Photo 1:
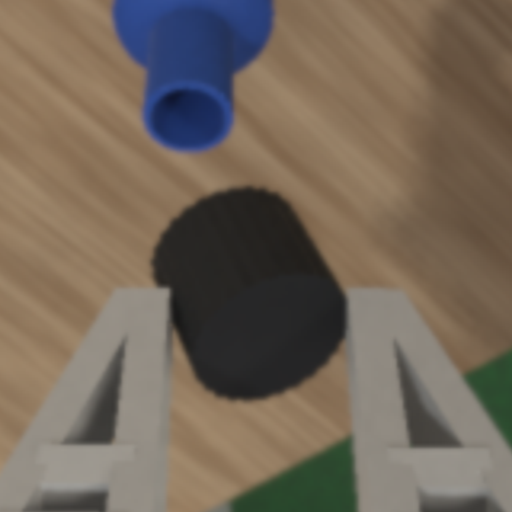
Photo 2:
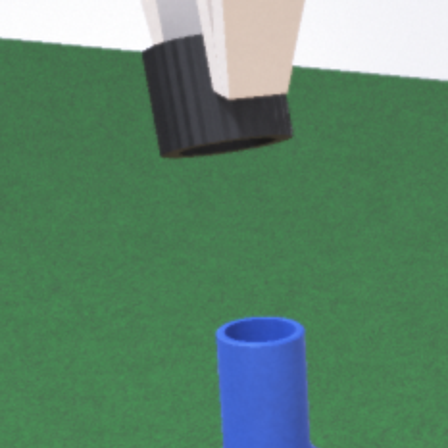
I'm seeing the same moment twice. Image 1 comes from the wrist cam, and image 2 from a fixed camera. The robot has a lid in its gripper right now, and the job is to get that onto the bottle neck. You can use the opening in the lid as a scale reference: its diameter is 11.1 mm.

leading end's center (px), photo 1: [225, 248]
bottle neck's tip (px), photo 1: [187, 118]
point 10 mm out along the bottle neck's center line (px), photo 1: [184, 179]
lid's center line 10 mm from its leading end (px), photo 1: [264, 323]
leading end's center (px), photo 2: [227, 146]
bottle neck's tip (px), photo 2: [260, 330]
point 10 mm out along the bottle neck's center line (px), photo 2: [255, 248]
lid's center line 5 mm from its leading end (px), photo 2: [219, 103]
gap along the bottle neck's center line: 21.1 mm
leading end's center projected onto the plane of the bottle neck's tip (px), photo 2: [238, 321]
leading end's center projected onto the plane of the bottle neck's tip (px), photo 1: [227, 110]

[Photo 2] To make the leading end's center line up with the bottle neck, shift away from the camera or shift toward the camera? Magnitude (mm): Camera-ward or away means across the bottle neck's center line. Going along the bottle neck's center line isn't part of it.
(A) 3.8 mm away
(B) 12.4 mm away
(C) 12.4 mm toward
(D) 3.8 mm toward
D

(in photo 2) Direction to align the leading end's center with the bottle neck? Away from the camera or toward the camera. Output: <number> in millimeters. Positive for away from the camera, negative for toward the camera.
-3.8

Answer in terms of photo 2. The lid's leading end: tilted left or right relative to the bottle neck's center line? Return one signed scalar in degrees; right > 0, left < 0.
7

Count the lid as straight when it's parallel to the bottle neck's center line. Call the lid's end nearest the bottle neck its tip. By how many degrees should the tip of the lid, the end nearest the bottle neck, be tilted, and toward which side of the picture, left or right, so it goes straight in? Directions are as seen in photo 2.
7° to the left

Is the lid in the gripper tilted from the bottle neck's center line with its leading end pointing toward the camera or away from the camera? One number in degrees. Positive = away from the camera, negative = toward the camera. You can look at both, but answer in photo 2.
-20

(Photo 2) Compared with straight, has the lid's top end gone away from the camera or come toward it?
Away

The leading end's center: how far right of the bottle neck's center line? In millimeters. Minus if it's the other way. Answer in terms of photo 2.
-2.5

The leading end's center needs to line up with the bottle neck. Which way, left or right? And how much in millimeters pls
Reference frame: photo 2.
right, 2.5 mm

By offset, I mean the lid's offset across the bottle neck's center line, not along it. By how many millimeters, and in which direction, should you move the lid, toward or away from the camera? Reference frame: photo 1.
1.4 mm away from the camera
